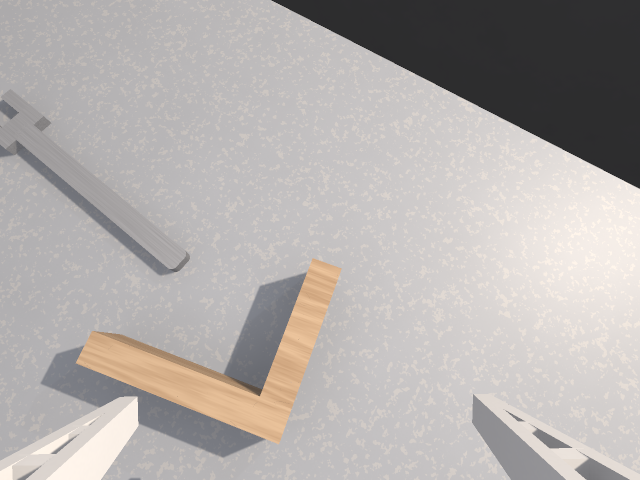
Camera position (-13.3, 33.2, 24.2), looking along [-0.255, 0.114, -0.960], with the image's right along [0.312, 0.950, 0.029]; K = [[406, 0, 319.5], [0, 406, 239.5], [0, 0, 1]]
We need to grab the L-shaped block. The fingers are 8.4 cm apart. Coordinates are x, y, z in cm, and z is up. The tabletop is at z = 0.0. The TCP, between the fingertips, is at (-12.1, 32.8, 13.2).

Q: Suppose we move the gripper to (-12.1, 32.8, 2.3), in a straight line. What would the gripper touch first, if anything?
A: The L-shaped block

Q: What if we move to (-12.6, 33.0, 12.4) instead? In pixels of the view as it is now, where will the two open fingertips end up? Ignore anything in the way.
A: (153, 387) and (461, 385)

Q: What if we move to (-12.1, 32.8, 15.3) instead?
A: (96, 424) and (512, 420)

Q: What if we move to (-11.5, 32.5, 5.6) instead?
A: (206, 406) and (403, 404)

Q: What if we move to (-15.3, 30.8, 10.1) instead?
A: (95, 322) and (346, 321)

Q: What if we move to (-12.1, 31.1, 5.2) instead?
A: (173, 400) and (367, 399)

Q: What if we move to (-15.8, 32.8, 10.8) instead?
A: (145, 287) and (399, 288)

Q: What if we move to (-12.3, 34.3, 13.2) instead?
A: (197, 381) and (523, 379)

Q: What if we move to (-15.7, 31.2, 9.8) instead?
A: (110, 308) and (352, 308)
